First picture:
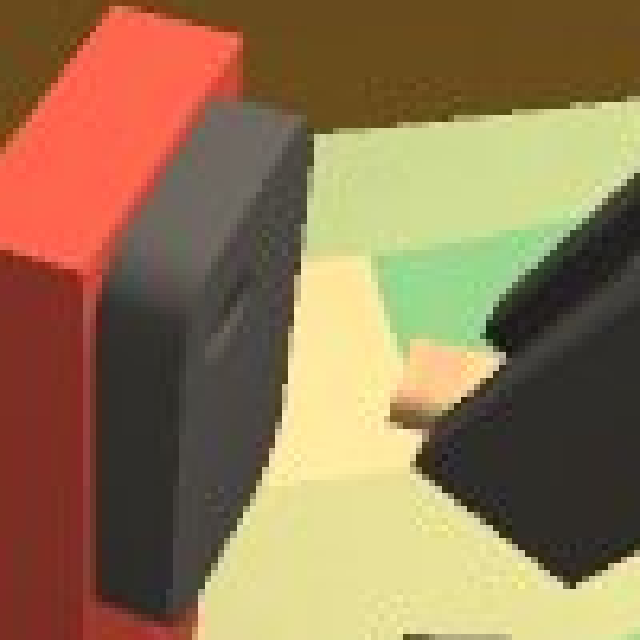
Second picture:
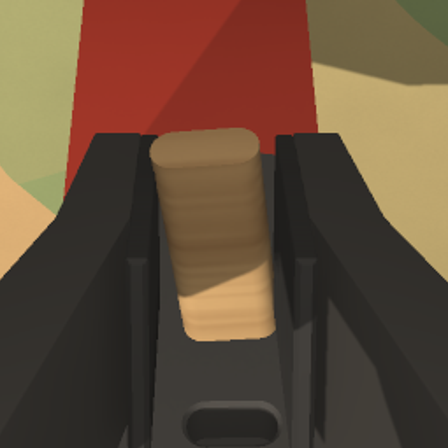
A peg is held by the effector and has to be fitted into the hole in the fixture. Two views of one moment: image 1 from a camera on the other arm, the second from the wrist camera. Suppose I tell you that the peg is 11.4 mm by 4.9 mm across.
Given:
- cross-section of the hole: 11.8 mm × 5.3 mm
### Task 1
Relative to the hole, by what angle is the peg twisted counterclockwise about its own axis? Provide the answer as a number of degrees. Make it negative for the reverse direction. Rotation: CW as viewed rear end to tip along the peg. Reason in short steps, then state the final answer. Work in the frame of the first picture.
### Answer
Across its tip, its midline runs from (399, 396) to (405, 363)
Matched to the hole, that would run from (399, 396) to (405, 363)
So it's rolled about 0°
Answer: 0
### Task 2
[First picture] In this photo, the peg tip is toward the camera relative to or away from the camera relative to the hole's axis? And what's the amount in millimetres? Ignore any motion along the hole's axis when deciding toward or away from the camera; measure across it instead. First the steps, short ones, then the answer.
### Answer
The first picture: tip at (402, 380), hole at (230, 312)
The second picture: tip at (231, 321), hole at (232, 423)
Let g be the gap along the axis, d the offset away from the first picture's camera, and s the offset downward in the first picture
s ≈ 1.6 mm
In the first picture it looks 19.3 mm out along the axis: 0.97 g + 0.24 d = 19.3
In the second picture it looks 0.2 mm across the axis (right is positive): -0.71 d + 0.7 s = 0.2
Solving: g = 19.6 mm, d = 1.3 mm
Answer: Away, 1.3 mm
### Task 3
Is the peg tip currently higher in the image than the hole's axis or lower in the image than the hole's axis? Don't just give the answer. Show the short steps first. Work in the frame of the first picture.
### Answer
Tip at (402, 380), hole at (230, 312)
Gap along the axis ≈ 19.5 mm
Pushed straight in, it lands at (229, 327)
Its miss has a component of 14.9 px down in the image
Scale that way ≈ 9.48 px/mm
Offset = 14.9 / 9.48 = 1.6 mm
Answer: Lower
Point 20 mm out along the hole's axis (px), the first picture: (410, 366)
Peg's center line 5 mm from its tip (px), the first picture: (449, 391)
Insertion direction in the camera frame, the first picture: [-0.89, -0.33, 0.30]
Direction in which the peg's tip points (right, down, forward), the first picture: [-0.93, -0.28, 0.26]
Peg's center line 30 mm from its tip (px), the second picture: (206, 157)
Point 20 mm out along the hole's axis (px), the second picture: (230, 334)
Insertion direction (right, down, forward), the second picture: [0.03, 0.76, 0.65]
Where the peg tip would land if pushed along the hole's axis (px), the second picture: (233, 409)
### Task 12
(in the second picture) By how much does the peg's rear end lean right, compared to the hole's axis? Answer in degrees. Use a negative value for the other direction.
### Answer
-4
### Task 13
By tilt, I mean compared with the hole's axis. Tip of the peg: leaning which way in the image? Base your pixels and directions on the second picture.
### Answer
Right
